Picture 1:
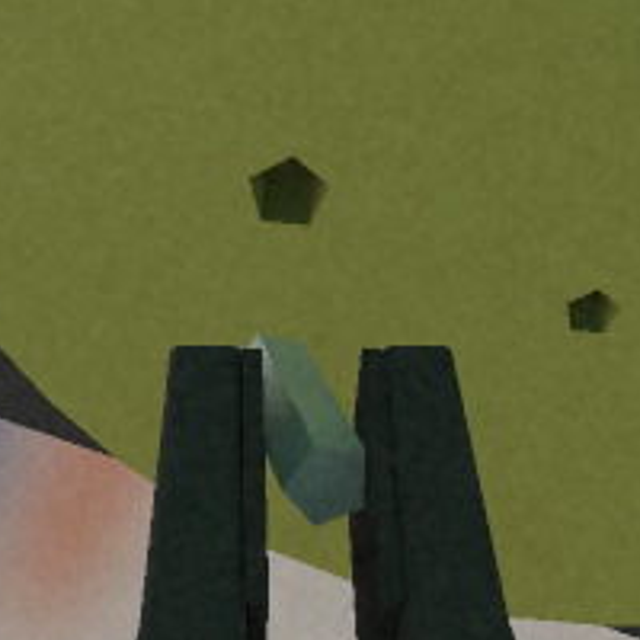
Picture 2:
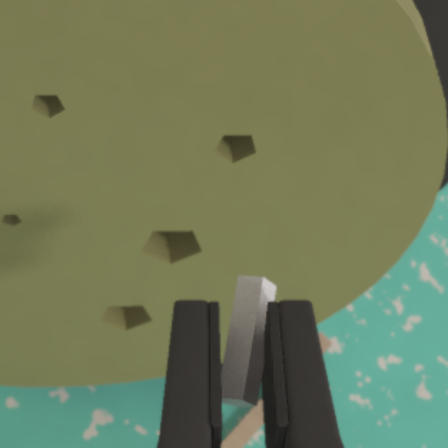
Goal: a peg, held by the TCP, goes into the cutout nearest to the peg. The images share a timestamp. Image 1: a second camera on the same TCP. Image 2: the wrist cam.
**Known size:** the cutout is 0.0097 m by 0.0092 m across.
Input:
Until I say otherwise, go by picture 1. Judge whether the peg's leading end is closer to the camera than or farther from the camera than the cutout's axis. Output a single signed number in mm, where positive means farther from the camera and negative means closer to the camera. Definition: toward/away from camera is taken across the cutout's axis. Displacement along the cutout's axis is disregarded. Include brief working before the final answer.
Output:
Picture 1: tip at (270, 369), cutout at (288, 193)
Picture 2: tip at (255, 282), cutout at (235, 148)
Let g be the gap along the axis, d the offset away from picture 1's camera, and s the offset to the right in picture 1
s ≈ -0.7 mm
In picture 1 it looks 17.8 mm out along the axis: 0.51 g + 0.86 d = 17.8
In picture 2 it looks 26.3 mm out along the axis: 0.77 g - 0.63 d - 0.1 s = 26.3
Solving: g = 34.3 mm, d = 0.3 mm
Final answer: 0.3

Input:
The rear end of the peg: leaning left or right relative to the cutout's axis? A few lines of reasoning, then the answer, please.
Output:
Tip at (270, 369)
20 mm back along its center line: (317, 460)
If it were straight, that would be at (262, 499)
The difference has a component of 52.0 px right
At about 10.89 px/mm, that's 52.0 / 10.89 = 4.8 mm
Its rear end leans asin(4.8 / 20) = 14° that way, so its tip points left
Final answer: right

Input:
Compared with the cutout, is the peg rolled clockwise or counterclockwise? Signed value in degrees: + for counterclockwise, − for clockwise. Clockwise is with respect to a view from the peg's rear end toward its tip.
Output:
22

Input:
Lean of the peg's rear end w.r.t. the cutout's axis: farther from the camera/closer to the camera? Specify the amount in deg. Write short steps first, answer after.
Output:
Tip at (270, 369)
20 mm back along its center line: (317, 460)
If it were straight, that would be at (262, 499)
The difference has a component of 35.0 px closer to the camera
At about 8.2 px/mm, that's 35.0 / 8.2 = 4.3 mm
Its rear end leans asin(4.3 / 20) = 12° that way, so its tip points farther from the camera
Final answer: closer, 12°

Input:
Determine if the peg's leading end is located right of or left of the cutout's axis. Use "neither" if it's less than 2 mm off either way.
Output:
neither

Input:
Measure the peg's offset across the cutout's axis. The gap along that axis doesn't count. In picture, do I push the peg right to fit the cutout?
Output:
Yes

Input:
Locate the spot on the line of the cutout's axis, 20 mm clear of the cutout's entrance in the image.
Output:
(282, 288)

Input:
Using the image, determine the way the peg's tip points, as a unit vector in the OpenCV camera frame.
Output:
[-0.20, -0.46, 0.86]

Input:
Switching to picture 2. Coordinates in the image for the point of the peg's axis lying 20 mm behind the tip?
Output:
(238, 379)

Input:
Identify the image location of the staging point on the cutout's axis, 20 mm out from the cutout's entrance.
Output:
(244, 223)

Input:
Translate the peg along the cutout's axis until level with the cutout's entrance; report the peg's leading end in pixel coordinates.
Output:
(238, 147)

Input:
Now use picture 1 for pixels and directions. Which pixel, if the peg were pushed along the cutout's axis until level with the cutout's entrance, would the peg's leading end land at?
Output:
(282, 194)
